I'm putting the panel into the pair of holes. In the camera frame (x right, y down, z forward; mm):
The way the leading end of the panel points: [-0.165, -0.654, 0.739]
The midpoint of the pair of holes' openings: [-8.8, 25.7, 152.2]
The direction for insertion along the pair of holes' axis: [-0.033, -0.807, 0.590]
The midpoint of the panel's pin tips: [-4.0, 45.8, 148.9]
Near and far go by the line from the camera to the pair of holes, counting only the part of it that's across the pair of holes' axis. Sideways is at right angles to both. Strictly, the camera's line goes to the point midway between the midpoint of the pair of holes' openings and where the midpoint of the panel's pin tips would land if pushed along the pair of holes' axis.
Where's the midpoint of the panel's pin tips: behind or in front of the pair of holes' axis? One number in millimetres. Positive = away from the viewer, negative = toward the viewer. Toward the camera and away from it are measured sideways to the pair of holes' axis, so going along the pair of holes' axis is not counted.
9.1
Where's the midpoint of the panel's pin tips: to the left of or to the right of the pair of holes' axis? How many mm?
4.5 mm right
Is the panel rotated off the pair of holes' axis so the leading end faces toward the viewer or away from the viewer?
away
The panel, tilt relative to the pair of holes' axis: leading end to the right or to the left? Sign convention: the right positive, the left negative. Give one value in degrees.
-7
